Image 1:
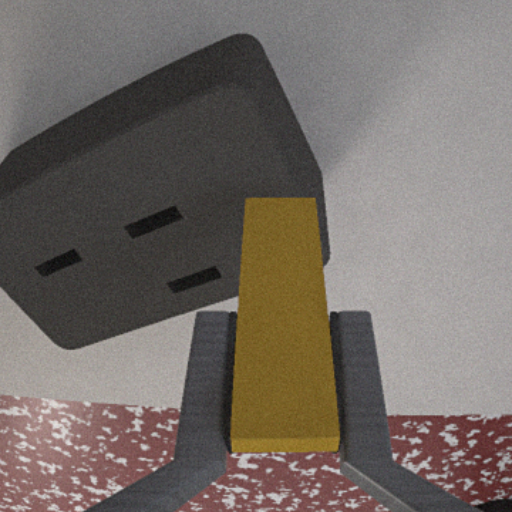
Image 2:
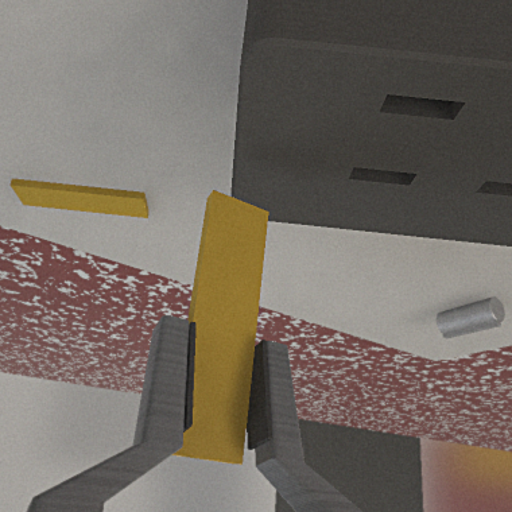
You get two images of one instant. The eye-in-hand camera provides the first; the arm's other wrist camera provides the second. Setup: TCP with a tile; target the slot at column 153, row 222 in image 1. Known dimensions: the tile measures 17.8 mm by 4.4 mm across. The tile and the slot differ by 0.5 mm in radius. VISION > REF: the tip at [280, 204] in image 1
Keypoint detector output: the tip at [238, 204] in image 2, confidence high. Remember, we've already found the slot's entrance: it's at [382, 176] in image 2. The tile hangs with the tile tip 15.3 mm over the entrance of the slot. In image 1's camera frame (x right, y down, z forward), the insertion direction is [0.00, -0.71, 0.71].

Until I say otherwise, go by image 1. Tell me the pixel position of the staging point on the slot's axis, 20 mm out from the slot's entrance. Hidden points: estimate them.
[140, 265]
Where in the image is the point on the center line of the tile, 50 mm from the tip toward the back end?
[283, 350]
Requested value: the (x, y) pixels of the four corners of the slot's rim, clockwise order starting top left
[123, 226], [174, 205], [183, 218], [132, 239]
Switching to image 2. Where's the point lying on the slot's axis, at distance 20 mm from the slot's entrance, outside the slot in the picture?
[383, 234]
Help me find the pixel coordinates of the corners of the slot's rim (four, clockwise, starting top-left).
[353, 167], [417, 173], [409, 185], [348, 179]
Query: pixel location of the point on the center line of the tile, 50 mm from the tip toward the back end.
[216, 372]
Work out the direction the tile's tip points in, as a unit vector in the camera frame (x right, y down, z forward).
[0.12, -0.94, 0.32]
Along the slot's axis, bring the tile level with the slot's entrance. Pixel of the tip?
[243, 161]
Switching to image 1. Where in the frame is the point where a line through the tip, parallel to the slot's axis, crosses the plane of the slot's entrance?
[280, 174]
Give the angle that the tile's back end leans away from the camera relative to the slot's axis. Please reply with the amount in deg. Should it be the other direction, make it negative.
-1
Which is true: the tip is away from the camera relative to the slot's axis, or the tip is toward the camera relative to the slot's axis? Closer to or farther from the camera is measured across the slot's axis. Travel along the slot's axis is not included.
Toward
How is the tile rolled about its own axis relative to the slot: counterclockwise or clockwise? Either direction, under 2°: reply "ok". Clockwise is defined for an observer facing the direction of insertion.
Clockwise
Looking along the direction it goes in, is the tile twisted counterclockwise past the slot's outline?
No.
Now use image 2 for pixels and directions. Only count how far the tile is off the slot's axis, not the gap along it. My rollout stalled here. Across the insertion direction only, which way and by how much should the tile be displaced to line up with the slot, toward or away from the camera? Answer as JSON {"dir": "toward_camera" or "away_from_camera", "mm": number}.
{"dir": "away_from_camera", "mm": 8}
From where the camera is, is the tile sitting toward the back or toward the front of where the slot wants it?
front
